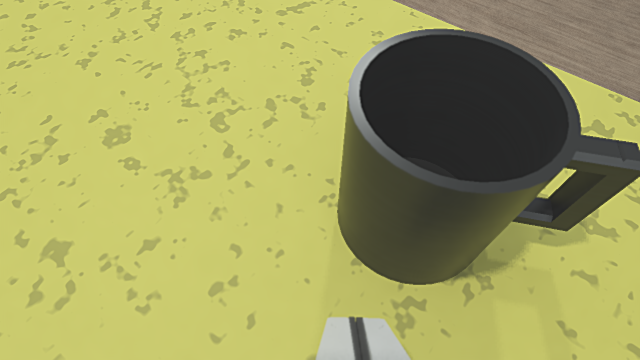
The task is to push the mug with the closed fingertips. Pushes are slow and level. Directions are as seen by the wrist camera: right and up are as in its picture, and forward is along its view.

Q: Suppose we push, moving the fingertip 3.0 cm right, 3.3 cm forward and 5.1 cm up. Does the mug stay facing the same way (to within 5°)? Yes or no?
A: No

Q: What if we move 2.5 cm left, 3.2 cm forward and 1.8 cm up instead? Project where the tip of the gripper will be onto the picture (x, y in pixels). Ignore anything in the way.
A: (279, 243)

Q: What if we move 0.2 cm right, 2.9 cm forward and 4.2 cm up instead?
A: (352, 177)

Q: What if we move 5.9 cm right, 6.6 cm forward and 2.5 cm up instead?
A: (468, 215)
